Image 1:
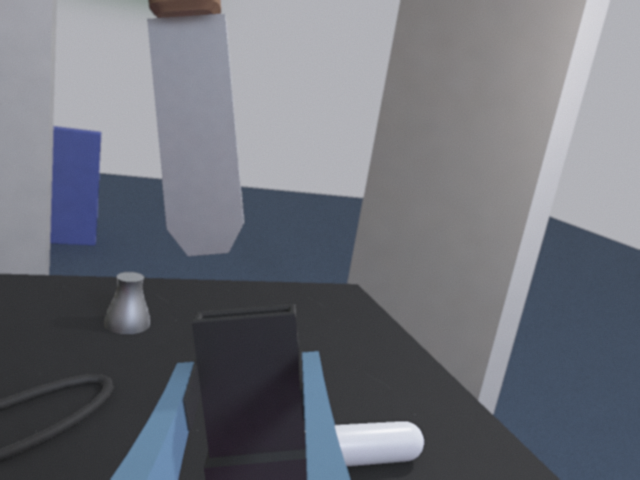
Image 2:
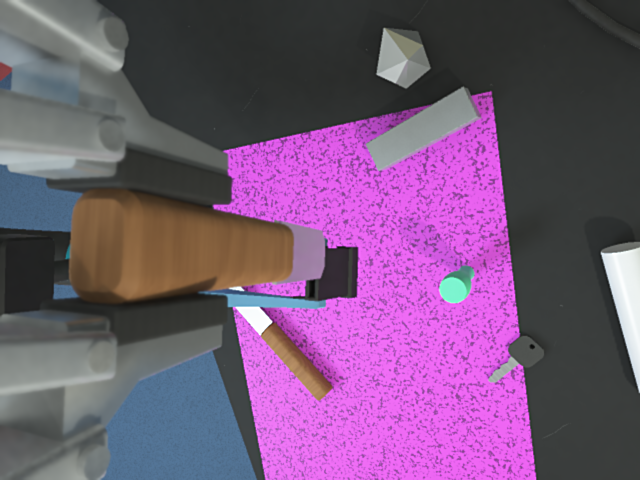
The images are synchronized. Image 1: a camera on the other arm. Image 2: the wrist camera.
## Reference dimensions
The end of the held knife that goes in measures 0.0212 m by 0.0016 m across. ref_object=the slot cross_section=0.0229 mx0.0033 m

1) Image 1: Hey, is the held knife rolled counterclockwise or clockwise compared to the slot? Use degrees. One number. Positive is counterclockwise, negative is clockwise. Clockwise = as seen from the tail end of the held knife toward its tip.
0.0
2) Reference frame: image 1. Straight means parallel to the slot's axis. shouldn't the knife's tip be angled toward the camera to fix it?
no
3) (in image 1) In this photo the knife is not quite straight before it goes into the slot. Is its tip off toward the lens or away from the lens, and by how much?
Toward the lens, 10.3°
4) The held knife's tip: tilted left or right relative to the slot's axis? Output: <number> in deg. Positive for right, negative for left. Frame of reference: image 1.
-1.3
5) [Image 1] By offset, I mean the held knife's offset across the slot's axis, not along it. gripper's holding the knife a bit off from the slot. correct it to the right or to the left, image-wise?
to the right
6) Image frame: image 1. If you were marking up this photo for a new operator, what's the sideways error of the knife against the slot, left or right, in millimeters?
Left, 8.0 mm
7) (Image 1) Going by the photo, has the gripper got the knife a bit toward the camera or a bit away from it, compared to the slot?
A bit away from the camera, 13.8 mm.
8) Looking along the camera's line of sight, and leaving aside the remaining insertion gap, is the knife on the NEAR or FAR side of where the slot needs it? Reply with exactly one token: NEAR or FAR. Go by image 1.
FAR
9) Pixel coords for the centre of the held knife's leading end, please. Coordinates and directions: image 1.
[208, 254]
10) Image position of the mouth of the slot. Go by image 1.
[244, 312]
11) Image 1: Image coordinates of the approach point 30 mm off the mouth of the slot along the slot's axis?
[233, 200]
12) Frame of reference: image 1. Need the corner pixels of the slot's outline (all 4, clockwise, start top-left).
[202, 313], [287, 306], [287, 310], [200, 317]
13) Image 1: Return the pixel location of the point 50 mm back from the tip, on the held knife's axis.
[191, 74]
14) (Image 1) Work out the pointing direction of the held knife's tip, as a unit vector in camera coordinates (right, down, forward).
[0.08, 1.00, 0.06]
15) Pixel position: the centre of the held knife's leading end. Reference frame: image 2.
[323, 254]
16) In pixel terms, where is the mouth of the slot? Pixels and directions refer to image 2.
[311, 274]
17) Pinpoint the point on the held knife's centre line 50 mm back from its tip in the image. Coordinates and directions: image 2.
[290, 253]
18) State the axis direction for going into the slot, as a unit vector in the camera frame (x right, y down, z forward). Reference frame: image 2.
[0.42, 0.04, 0.91]
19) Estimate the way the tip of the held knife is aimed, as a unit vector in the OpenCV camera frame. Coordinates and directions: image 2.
[0.25, 0.04, 0.97]
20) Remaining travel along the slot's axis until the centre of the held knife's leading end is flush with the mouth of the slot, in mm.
13.4 mm
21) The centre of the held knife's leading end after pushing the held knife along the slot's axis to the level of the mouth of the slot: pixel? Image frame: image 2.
[335, 254]
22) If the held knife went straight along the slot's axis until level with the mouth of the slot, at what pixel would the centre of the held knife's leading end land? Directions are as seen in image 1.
[213, 299]
